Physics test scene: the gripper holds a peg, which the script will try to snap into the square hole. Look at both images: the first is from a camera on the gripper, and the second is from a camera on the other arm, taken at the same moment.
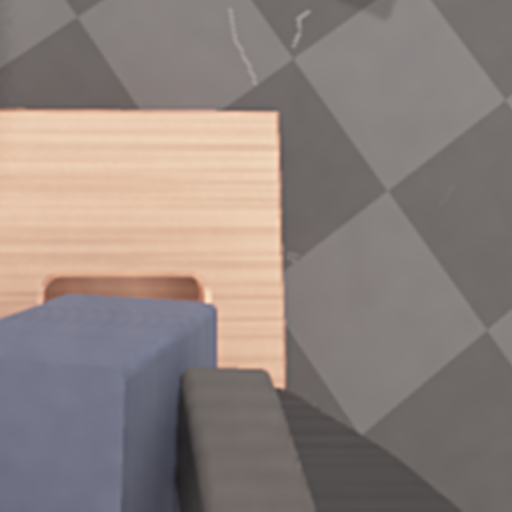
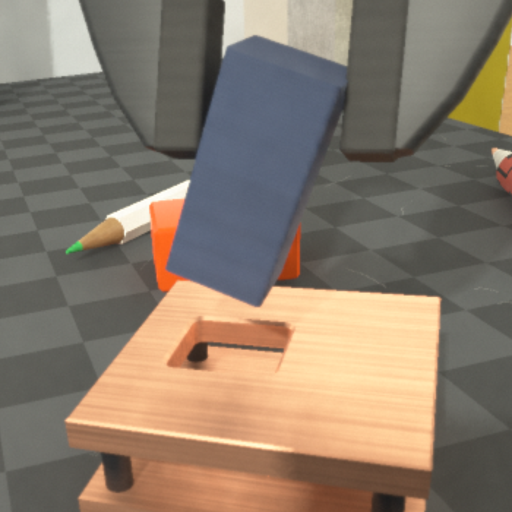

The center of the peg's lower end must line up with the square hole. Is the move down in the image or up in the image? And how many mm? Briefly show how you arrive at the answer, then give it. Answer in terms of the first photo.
Tip at (135, 386), square hole at (124, 364)
Gap along the axis ≈ 14.9 mm
Pushed straight in, it lands at (126, 361)
Its miss has a component of 3.0 px up in the image
Scale that way ≈ 8.96 px/mm
Offset = 3.0 / 8.96 = 0.3 mm
Answer: down, 0.3 mm
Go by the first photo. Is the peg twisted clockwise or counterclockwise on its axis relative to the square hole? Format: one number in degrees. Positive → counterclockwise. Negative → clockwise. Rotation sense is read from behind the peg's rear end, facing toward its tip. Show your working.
Across its tip, its midline runs from (133, 477) to (138, 297)
Matched to the square hole, that would run from (135, 477) to (136, 297)
So it's rolled about 1° clockwise
Answer: -1
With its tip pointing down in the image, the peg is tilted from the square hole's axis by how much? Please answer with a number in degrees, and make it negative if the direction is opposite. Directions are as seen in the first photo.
-1
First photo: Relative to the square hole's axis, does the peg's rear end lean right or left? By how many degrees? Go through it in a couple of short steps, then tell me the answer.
Tip at (135, 386)
30 mm back along its center line: (34, 467)
If it were straight, that would be at (165, 465)
The difference has a component of 130.5 px left
At about 13.2 px/mm, that's 130.5 / 13.2 = 9.9 mm
Its rear end leans asin(9.9 / 30) = 19° that way, so its tip points right
Answer: left, 19°
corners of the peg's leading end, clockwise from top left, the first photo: (60, 293), (218, 302), (216, 486), (53, 469)
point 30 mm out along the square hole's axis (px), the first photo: (145, 423)
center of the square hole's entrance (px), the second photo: (230, 343)
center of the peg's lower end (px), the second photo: (225, 270)
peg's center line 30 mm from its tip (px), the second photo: (280, 103)
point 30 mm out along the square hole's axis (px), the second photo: (224, 185)
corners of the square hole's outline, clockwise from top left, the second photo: (195, 316), (293, 324), (272, 375), (162, 364)
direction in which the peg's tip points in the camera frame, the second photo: [-0.25, 0.80, 0.54]
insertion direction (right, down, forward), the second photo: [0.07, 0.88, 0.48]
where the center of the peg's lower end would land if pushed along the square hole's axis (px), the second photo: (228, 344)
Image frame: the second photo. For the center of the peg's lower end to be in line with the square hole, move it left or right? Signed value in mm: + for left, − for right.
-0.3
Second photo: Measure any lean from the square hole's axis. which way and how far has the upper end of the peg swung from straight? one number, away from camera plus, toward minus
-5°
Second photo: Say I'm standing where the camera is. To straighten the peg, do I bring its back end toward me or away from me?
Away
